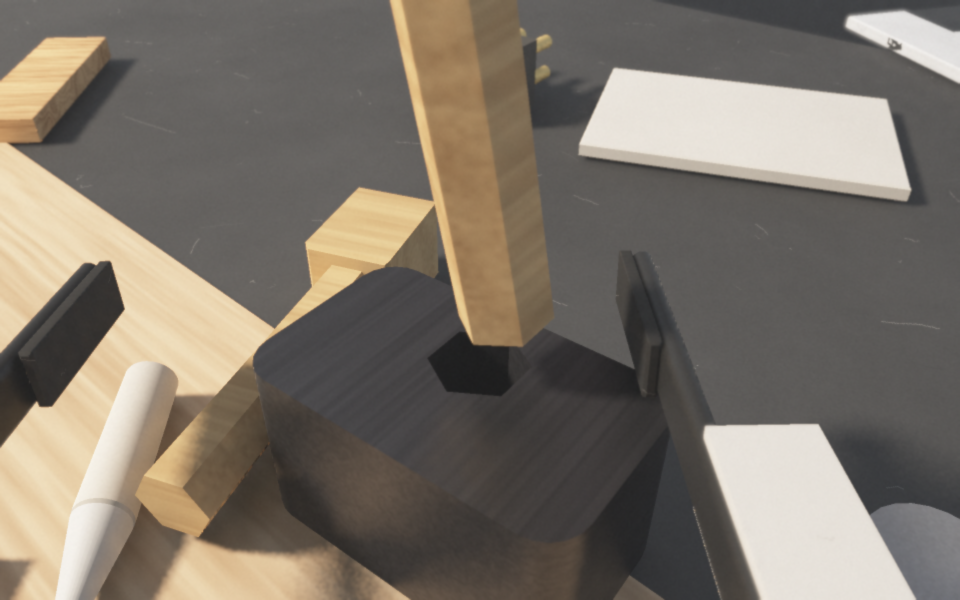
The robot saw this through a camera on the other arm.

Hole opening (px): [479, 362]
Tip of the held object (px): [506, 316]
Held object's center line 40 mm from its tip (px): [465, 78]
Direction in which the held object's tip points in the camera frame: [0.15, 0.76, 0.63]
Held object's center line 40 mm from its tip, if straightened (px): [514, 69]
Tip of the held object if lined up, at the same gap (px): [479, 311]
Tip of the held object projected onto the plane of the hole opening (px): [504, 367]

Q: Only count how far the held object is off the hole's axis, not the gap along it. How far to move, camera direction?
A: 1 mm away from the camera.

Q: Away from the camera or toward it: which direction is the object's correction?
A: Away from the camera.

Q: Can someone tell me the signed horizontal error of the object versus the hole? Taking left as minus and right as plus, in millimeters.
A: +4 mm

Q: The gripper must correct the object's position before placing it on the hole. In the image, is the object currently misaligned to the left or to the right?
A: To the right

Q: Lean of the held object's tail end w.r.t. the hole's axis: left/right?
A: Left

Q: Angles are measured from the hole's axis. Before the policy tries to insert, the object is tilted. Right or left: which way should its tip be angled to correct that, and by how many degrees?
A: Left, 9 degrees

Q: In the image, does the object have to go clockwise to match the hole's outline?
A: No.

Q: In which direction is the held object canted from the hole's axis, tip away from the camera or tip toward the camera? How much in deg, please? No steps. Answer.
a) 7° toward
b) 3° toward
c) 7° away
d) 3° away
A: d

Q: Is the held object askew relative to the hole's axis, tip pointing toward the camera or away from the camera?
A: Away
